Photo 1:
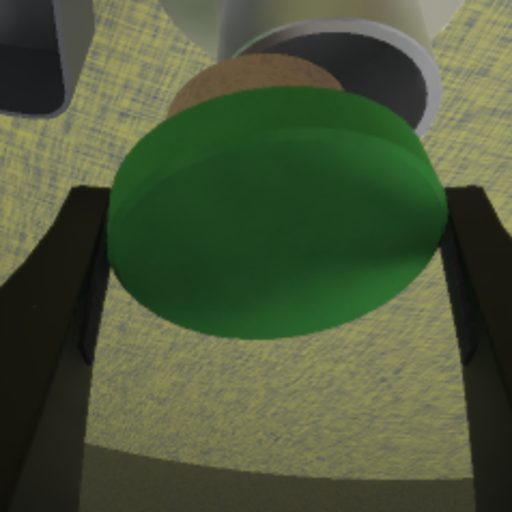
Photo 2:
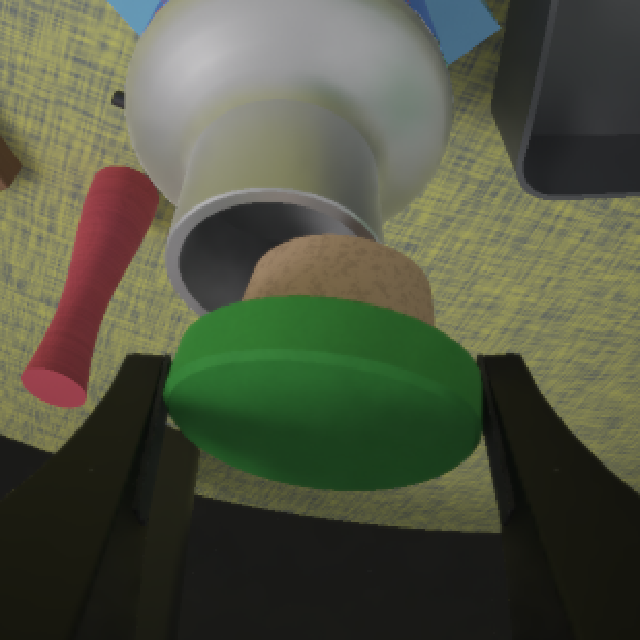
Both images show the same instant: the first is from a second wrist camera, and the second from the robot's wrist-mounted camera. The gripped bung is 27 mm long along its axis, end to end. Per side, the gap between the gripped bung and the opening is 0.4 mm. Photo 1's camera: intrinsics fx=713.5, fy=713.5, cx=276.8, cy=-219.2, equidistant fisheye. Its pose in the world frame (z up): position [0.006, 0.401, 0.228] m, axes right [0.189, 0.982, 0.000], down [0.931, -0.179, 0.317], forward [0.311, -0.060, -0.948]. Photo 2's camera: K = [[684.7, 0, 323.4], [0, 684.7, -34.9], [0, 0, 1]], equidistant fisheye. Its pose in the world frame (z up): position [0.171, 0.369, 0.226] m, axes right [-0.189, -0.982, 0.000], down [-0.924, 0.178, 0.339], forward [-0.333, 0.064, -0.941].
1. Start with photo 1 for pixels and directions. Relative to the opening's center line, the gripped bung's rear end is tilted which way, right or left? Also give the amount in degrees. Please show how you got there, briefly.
Leading end at [259, 127]
20 mm back along its center line: [275, 219]
If it were straight, that would be at [256, 228]
The difference has a component of 19.9 px right
At about 7.45 px/mm, that's 19.9 / 7.45 = 2.7 mm
Its rear end leans asin(2.7 / 20) = 8° that way, so its leading end points left
=> right, 8°

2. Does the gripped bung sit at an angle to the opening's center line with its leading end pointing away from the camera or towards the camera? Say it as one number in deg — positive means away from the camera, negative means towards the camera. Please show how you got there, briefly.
Leading end at [259, 127]
20 mm back along its center line: [275, 219]
If it were straight, that would be at [256, 228]
The difference has a component of 7.1 px towards the camera
At about 4.12 px/mm, that's 7.1 / 4.12 = 1.7 mm
Its rear end leans asin(1.7 / 20) = 5° that way, so its leading end points away from the camera
=> 5

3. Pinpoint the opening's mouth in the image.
[328, 107]

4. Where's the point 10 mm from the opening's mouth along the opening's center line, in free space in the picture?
[331, 152]

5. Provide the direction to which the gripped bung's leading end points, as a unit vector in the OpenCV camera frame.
[-0.13, -0.23, 0.97]

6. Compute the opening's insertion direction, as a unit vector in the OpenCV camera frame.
[0.00, -0.32, 0.95]

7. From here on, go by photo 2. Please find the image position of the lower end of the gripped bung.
[341, 293]

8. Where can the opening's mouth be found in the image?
[274, 274]

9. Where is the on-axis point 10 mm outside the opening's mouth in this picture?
[271, 318]

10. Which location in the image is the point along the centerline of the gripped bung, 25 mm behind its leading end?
[320, 427]

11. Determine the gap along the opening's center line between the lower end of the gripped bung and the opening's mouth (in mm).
4.4 mm

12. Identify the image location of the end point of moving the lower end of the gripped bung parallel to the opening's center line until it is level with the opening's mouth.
[340, 274]

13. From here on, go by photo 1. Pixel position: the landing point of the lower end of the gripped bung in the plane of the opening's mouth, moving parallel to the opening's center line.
[259, 108]
